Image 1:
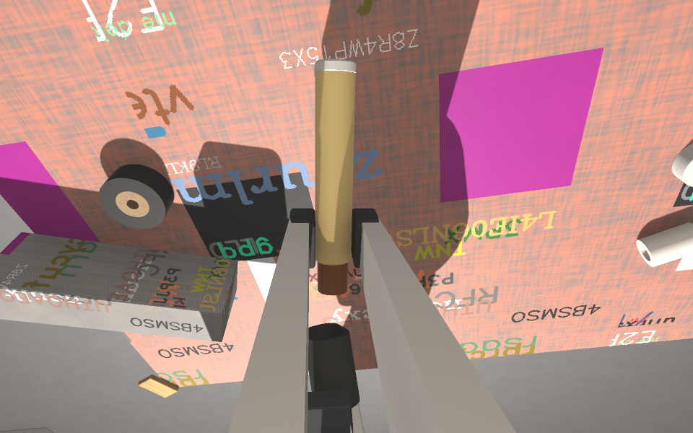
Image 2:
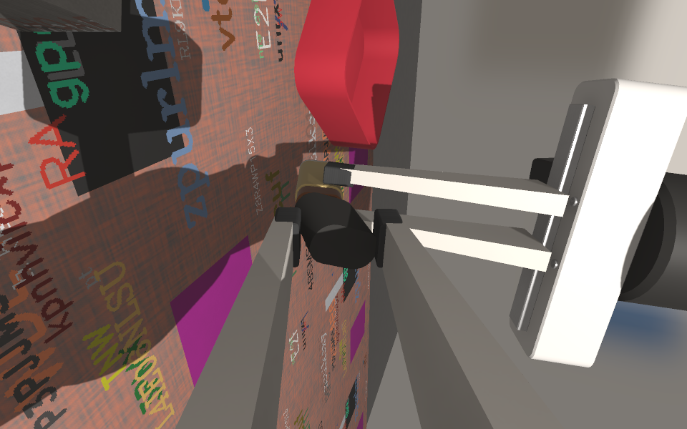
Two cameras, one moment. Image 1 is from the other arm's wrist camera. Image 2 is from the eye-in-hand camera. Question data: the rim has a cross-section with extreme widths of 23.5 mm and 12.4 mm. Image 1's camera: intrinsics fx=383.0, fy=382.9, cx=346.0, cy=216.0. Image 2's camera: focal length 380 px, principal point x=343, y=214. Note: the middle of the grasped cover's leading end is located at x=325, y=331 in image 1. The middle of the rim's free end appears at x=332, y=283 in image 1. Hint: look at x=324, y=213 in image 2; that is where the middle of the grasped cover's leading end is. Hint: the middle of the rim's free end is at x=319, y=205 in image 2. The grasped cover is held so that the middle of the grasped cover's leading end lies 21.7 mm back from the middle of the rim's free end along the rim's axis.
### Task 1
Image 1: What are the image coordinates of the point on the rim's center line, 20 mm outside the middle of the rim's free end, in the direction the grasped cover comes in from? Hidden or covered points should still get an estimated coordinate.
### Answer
x=331, y=325

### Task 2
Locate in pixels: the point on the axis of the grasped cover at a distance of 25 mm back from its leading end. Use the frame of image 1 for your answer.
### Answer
x=333, y=388

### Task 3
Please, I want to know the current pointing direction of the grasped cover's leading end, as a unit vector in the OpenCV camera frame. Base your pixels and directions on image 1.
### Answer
[-0.15, -0.99, 0.02]

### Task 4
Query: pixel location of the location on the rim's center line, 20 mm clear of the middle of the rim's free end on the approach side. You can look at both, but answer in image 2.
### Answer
x=320, y=217

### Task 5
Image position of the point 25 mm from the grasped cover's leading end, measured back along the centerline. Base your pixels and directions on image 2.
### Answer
x=341, y=242

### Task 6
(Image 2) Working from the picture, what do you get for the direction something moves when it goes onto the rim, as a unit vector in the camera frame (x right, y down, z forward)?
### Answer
[-0.08, -0.31, 0.95]

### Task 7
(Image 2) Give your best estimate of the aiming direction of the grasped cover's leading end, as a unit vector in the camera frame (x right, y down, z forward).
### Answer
[-0.32, -0.46, 0.83]

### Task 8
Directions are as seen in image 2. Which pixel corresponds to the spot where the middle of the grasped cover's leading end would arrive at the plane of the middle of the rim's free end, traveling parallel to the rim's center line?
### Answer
x=322, y=200

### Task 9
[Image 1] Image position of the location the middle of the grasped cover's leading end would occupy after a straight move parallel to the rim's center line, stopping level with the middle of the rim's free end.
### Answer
x=325, y=284

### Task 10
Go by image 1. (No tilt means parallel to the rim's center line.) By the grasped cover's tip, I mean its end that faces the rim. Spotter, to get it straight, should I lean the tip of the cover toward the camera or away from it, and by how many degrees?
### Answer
Toward the camera, 15°

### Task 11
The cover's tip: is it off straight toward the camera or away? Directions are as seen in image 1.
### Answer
Away, by 15°.

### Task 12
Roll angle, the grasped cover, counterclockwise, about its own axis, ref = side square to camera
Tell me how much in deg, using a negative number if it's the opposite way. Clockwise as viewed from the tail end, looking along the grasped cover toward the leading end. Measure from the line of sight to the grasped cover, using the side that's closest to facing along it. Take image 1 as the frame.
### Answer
-14

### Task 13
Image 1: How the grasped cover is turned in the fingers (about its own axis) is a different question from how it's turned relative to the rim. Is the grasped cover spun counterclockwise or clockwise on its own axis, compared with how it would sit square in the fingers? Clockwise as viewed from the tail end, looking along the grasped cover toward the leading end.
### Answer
Clockwise

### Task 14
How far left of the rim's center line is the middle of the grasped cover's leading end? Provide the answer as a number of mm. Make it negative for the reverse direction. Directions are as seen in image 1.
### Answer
2.8

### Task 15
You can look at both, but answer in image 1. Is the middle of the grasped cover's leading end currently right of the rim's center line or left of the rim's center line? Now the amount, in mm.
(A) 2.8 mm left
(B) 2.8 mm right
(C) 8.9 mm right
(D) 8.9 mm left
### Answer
A

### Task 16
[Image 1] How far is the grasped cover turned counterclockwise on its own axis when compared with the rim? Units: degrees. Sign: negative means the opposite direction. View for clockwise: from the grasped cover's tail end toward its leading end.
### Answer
-16

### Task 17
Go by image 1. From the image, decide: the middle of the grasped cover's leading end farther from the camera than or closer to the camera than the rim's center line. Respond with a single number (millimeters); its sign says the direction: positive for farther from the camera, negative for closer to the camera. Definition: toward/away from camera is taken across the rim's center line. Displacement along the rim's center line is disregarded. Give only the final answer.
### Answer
-1.5

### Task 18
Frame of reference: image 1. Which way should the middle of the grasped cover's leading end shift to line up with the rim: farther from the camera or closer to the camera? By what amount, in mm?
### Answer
Farther, 1.5 mm

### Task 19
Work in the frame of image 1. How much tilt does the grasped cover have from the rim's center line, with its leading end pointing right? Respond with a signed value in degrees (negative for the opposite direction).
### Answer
-9

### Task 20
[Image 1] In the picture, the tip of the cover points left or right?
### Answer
left
